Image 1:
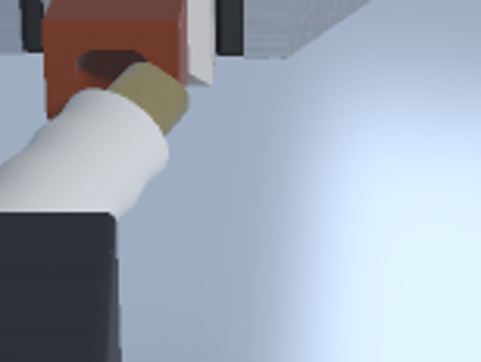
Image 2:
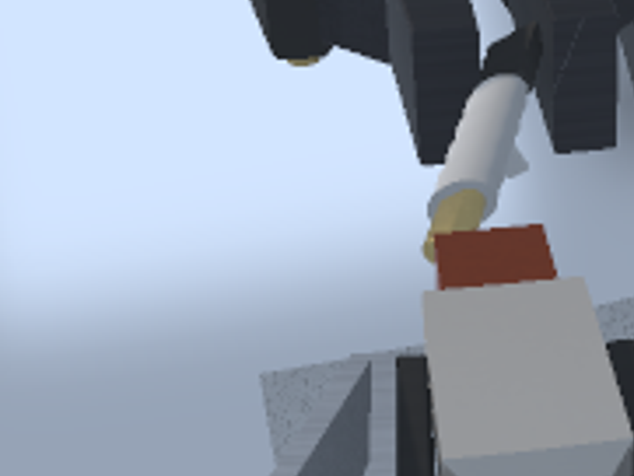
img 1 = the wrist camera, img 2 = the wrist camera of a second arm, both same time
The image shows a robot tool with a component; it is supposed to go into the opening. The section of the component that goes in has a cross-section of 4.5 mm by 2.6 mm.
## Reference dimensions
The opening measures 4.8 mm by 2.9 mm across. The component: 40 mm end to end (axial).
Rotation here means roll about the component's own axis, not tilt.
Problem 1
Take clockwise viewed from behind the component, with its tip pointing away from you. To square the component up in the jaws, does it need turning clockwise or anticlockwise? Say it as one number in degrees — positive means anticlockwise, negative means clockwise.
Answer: 31
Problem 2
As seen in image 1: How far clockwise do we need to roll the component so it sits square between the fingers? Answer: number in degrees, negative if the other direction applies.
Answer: -31
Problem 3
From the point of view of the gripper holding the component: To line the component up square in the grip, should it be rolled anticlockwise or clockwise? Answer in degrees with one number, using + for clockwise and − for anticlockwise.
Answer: -31
